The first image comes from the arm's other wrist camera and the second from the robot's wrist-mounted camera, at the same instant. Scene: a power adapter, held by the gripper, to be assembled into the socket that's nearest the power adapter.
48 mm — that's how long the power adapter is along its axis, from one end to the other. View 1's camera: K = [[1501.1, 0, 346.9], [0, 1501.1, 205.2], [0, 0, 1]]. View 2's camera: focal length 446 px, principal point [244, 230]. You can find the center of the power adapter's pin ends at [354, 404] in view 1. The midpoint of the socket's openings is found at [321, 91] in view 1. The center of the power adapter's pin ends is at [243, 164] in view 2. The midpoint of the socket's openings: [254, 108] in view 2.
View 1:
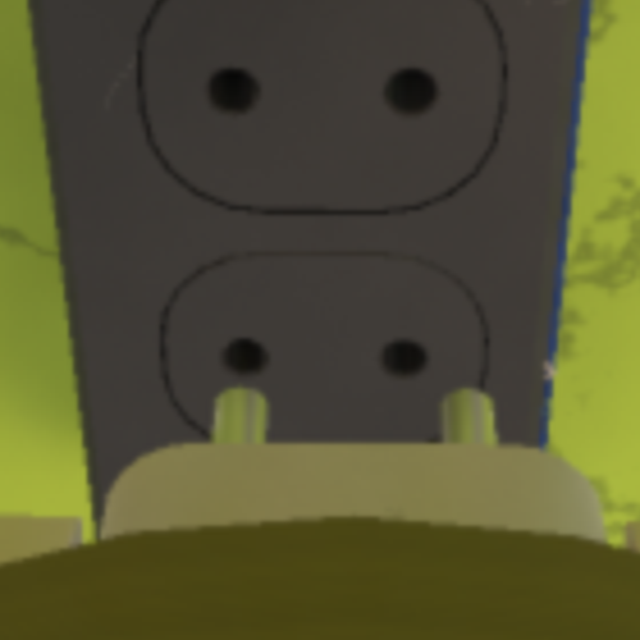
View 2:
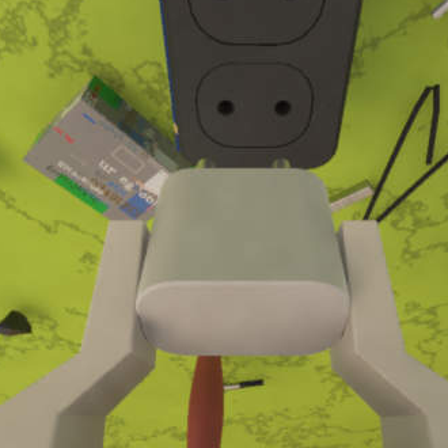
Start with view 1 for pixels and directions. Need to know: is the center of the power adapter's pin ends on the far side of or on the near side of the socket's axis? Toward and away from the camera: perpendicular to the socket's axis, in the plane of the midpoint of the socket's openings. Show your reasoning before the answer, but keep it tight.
View 1: tip at [354, 404], socket at [321, 91]
View 2: tip at [243, 164], socket at [254, 108]
Let g be the gap along the axis, d the offset away from view 1's camera, and s the offset to the right in view 1
s ≈ 3.8 mm
In view 1 it looks 26.3 mm out along the axis: 0.48 g + 0.87 d - 0.02 s = 26.3
In view 2 it looks 13.7 mm out along the axis: 0.47 g - 0.88 d - 0.06 s = 13.7
Solving: g = 42.5 mm, d = 6.9 mm
Answer: far side

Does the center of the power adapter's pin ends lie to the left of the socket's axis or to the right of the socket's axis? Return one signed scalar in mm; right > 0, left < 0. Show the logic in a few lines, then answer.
Tip at [354, 404], socket at [321, 91]
Gap along the axis ≈ 42.3 mm
Pushed straight in, it lands at [355, 147]
Its miss has a component of 35.4 px right
Scale that way ≈ 9.31 px/mm
Offset = 35.4 / 9.31 = 3.8 mm
Answer: 3.8
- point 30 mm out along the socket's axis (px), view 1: [314, 254]
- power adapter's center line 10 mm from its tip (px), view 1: [353, 486]
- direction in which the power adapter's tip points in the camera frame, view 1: [0.01, -0.55, 0.84]
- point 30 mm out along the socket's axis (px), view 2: [256, 159]
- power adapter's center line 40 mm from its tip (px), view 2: [243, 286]
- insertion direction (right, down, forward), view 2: [0.00, -0.69, 0.73]
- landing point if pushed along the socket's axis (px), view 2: [243, 88]

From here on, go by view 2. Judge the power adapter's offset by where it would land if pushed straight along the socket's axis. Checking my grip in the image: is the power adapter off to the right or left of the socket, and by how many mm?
Left, 3.5 mm

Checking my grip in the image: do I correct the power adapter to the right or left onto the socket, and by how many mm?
Right, 3.5 mm
